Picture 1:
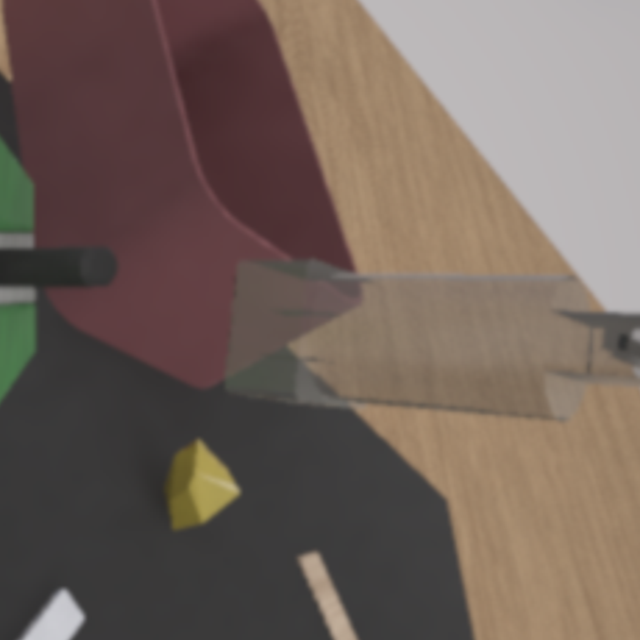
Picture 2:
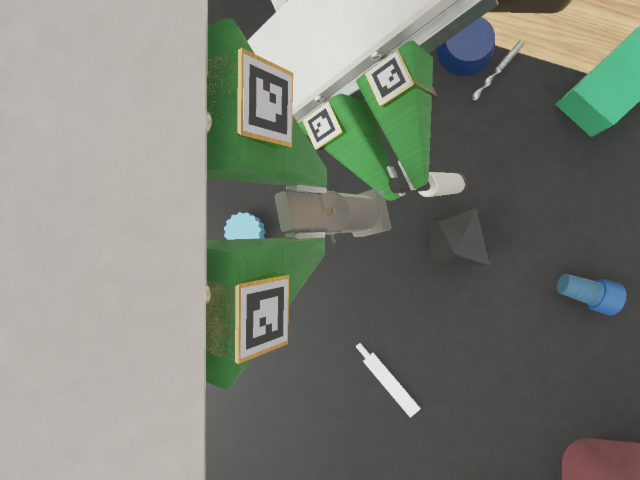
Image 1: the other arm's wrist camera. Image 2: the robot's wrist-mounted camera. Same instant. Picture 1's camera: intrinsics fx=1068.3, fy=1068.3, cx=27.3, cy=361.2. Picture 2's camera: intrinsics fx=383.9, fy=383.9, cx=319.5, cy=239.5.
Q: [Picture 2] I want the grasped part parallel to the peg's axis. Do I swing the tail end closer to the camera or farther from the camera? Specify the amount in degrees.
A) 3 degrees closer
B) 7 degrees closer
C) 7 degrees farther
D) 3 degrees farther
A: A
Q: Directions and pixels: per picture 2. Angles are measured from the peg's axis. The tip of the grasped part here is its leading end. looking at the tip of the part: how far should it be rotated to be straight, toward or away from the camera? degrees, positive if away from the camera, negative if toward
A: +3°
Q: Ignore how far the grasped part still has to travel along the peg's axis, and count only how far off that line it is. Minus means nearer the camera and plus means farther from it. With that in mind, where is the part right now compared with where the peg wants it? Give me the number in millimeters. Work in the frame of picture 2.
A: +4 mm
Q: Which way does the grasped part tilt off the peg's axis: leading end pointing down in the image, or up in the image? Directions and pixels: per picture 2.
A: Down
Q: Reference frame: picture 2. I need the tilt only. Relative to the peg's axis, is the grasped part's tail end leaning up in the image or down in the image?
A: Up
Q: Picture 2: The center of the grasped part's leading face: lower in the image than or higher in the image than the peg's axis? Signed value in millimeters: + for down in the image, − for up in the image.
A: 12
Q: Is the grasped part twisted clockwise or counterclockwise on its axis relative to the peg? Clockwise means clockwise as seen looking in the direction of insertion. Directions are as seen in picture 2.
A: Clockwise
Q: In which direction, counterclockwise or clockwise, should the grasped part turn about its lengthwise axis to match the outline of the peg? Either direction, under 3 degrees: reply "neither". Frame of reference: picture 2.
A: Counterclockwise
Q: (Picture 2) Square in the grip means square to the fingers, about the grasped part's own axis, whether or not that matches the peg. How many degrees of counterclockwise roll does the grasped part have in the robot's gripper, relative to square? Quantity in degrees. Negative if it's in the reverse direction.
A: 16
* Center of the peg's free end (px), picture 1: (104, 266)
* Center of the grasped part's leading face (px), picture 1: (269, 334)
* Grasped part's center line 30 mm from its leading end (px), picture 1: (556, 348)
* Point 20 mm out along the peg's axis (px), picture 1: (270, 264)
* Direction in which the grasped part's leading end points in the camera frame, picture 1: [-0.74, -0.06, 0.67]
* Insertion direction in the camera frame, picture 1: [-0.80, -0.04, 0.59]
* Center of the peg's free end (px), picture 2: (393, 185)
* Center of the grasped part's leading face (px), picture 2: (373, 213)
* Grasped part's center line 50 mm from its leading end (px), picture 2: (301, 211)
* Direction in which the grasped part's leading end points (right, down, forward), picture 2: [0.58, -0.04, 0.81]
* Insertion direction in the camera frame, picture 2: [0.54, -0.13, 0.83]
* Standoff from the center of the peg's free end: 16 mm
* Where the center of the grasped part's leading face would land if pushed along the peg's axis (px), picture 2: (387, 211)
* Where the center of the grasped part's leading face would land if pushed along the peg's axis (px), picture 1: (146, 331)
